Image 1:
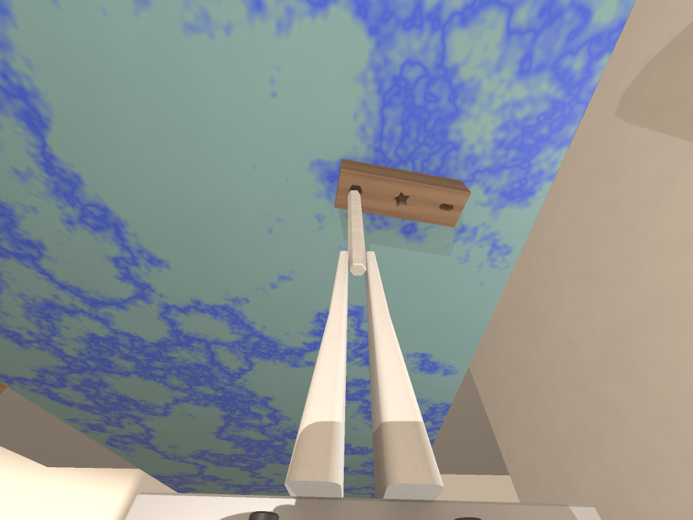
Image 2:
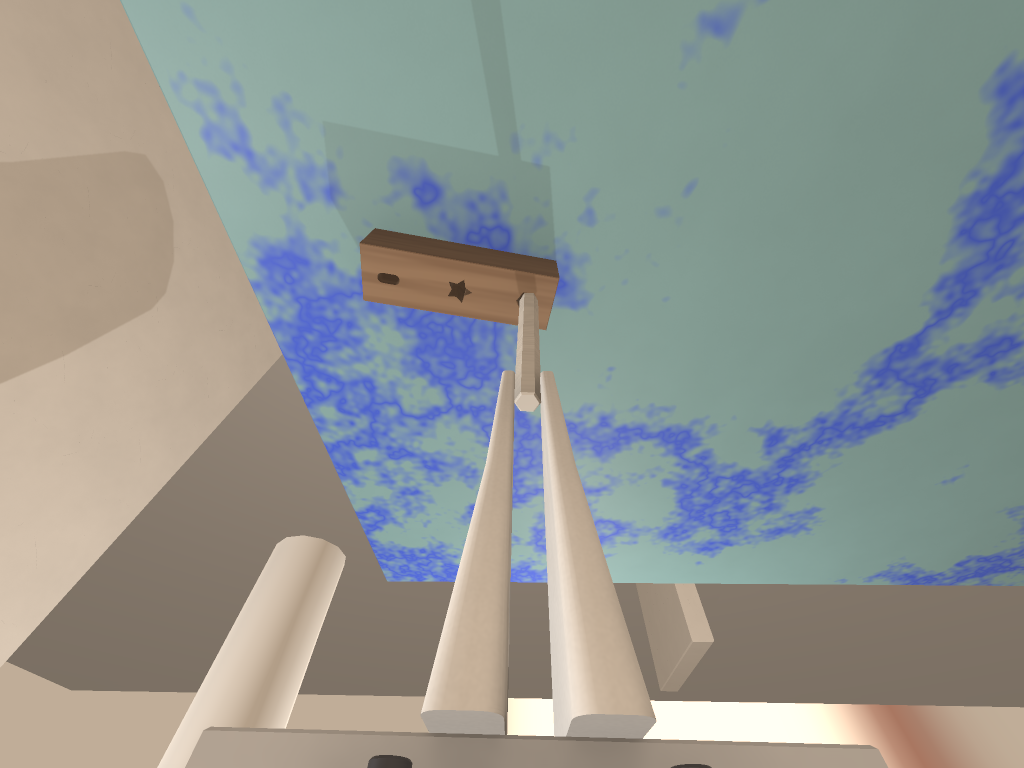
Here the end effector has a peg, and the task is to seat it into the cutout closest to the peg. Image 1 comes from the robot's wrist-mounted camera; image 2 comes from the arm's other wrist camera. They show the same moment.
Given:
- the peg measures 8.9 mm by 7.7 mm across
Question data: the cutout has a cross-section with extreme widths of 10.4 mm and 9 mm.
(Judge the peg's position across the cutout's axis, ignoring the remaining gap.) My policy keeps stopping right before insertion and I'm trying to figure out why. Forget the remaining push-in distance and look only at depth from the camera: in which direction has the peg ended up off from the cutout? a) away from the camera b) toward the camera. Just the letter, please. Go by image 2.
b

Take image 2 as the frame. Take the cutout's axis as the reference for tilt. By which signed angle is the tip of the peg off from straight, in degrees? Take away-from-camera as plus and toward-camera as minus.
+2°

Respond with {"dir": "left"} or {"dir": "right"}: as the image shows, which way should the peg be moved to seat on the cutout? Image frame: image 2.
{"dir": "left"}

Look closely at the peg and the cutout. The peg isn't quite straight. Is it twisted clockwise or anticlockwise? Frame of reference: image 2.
anticlockwise
